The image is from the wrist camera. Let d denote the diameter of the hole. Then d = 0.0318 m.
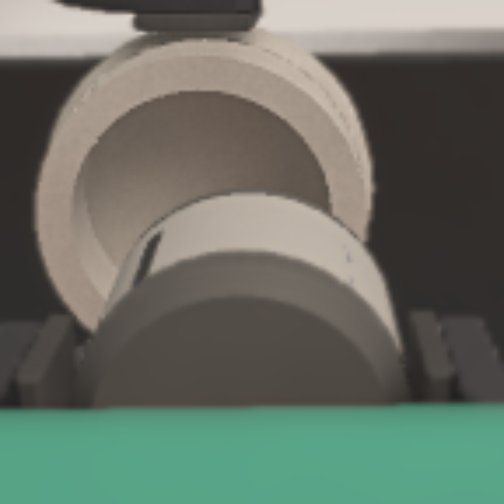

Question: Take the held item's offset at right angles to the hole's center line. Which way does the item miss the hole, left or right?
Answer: right

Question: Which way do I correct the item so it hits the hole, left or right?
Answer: left

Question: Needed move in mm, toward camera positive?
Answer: 2.0 mm

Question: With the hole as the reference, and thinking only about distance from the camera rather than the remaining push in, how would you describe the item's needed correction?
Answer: Closer to the camera

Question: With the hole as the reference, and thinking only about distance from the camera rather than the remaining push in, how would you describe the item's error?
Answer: Further from the camera than the target
